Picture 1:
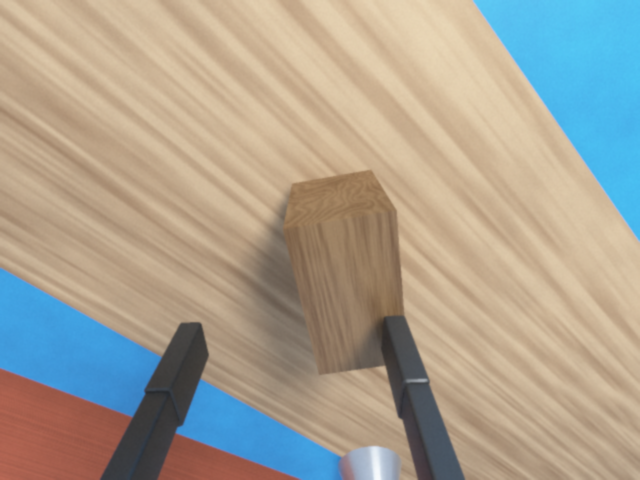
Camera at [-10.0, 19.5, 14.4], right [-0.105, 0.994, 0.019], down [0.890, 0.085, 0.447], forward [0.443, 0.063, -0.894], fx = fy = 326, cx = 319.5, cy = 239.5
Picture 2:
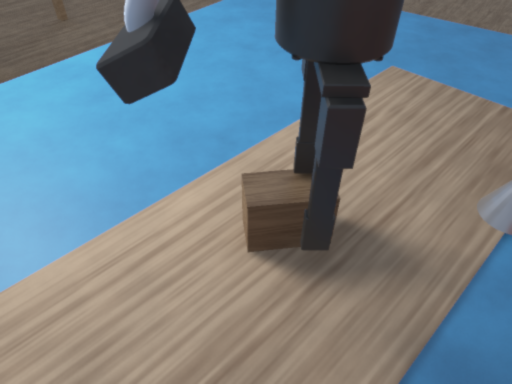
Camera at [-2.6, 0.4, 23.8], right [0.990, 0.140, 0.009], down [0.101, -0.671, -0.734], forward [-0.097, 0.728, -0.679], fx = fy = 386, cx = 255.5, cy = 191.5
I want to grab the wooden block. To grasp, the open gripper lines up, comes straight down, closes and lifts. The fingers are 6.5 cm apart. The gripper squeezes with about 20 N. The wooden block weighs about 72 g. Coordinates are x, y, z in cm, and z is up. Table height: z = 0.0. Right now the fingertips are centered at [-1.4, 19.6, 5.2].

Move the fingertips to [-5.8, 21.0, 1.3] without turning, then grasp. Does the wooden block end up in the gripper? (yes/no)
yes

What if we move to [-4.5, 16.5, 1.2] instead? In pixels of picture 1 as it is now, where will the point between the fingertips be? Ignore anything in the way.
[232, 210]

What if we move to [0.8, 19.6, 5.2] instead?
[290, 379]

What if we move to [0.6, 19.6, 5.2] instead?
[290, 375]

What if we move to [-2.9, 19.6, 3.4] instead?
[299, 275]
